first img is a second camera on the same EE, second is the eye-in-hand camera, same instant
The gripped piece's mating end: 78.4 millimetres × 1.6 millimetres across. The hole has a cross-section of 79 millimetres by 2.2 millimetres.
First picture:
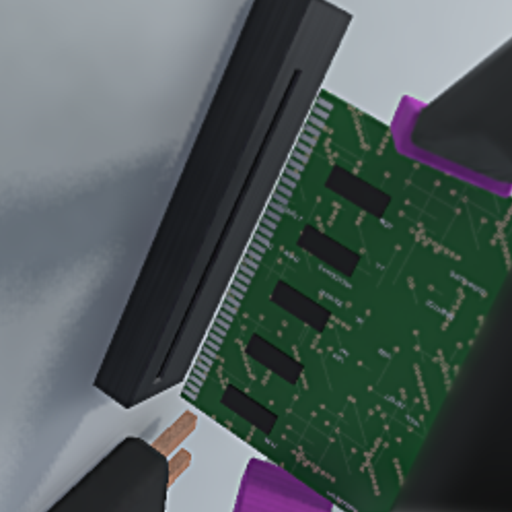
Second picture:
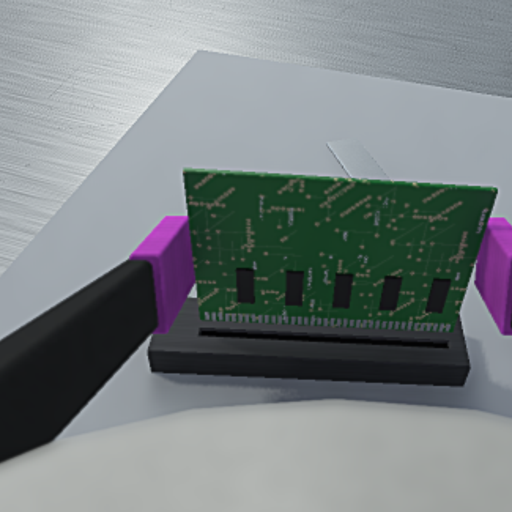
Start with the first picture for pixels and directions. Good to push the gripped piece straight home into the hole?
Yes. It's lined up and straight, so guide it straight in.
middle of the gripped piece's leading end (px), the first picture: [246, 252]
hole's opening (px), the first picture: [222, 237]
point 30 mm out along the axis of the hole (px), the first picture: [333, 309]
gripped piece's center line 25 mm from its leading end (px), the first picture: [340, 312]
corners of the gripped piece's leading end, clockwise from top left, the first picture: [317, 96], [320, 96], [185, 388], [181, 390]
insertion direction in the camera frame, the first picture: [-0.83, -0.52, 0.21]
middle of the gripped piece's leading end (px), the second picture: [327, 324]
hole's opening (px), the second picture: [326, 338]
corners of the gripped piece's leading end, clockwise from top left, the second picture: [206, 316], [446, 328], [447, 332], [205, 320]
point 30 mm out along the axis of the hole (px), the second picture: [333, 271]
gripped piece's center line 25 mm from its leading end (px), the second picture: [333, 267]
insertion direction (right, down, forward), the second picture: [-0.08, 0.76, 0.65]
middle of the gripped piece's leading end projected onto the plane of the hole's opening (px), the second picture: [326, 338]
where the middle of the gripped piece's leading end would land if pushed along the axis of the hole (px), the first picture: [222, 237]
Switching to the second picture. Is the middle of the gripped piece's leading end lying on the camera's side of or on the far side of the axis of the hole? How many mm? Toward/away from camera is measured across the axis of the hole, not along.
0 mm
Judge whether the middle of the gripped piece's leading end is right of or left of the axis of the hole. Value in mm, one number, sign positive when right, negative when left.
0
